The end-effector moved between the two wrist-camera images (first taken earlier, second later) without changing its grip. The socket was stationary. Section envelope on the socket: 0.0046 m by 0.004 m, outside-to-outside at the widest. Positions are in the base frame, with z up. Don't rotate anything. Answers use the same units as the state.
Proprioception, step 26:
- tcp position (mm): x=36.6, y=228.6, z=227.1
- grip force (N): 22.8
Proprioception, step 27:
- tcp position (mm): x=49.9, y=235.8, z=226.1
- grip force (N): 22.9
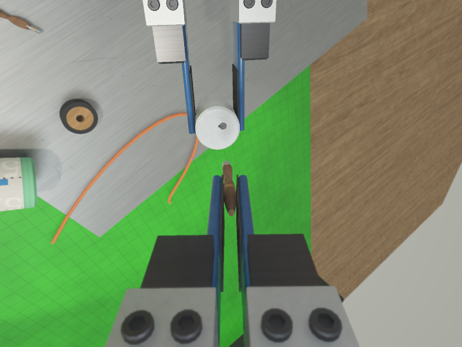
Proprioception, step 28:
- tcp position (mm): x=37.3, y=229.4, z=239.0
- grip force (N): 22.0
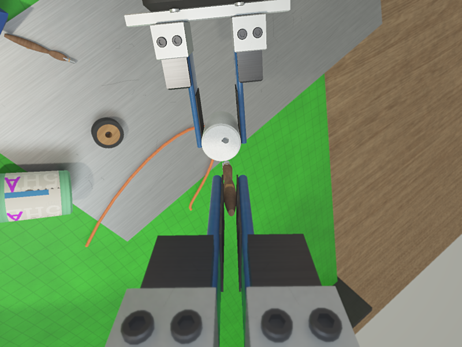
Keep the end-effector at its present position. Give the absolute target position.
x=37.3, y=229.4, z=239.0

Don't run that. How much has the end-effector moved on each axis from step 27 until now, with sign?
x=-12.6, y=-6.4, z=12.9
